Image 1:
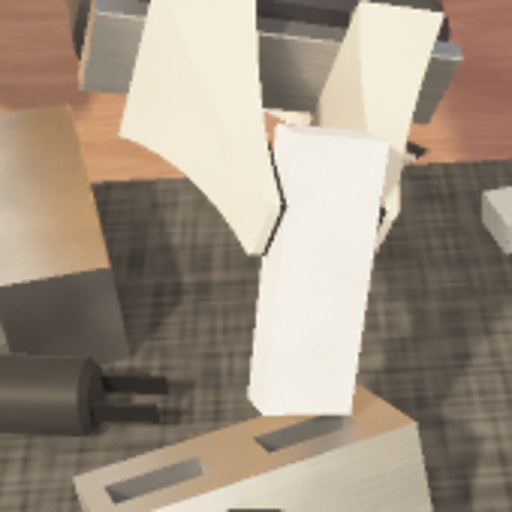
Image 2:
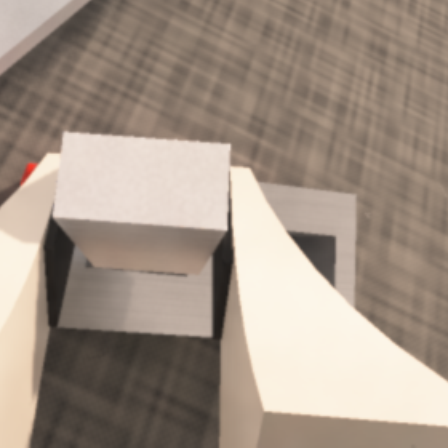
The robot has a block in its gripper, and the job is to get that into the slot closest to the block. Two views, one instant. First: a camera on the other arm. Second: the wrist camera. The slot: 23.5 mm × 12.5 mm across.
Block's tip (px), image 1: (299, 405)
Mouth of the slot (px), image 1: (305, 430)
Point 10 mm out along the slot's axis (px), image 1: (296, 392)
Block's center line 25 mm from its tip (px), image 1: (311, 305)
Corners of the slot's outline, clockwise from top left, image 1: (252, 438), (339, 409), (358, 423), (268, 453)
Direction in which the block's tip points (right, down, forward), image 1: [-0.15, 0.90, 0.42]
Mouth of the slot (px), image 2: (140, 243)
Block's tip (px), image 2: (148, 243)
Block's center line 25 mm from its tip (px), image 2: (147, 226)
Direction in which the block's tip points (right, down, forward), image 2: [0.00, 0.37, 0.93]
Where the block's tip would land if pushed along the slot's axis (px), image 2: (140, 243)
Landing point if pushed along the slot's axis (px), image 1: (304, 430)

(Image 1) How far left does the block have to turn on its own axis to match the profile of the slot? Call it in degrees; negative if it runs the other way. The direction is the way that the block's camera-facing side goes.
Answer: 0.0

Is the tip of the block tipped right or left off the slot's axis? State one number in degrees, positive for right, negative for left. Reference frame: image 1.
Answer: -18.6

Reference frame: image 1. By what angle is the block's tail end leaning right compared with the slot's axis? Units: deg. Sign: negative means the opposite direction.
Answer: 18.6

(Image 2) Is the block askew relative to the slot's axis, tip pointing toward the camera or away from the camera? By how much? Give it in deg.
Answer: 17.3° away

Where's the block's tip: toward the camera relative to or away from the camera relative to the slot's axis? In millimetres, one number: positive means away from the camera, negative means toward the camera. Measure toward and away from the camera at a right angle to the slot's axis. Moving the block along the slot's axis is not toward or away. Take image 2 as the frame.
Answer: 0
